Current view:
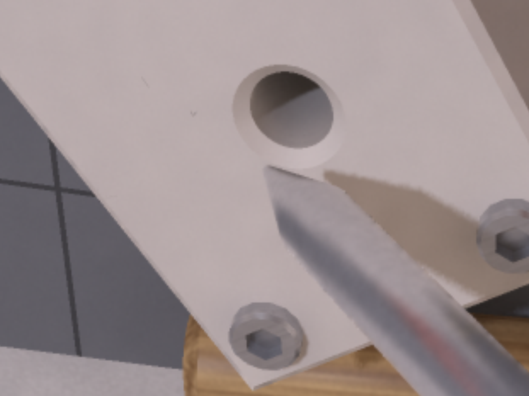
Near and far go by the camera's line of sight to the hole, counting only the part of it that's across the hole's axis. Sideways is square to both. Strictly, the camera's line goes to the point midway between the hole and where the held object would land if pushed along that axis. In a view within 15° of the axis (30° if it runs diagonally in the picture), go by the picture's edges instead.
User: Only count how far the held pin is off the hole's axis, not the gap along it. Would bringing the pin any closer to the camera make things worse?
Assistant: Yes
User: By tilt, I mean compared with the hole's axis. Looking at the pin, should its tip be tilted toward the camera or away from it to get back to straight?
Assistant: toward
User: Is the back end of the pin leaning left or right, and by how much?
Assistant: Right, 29°
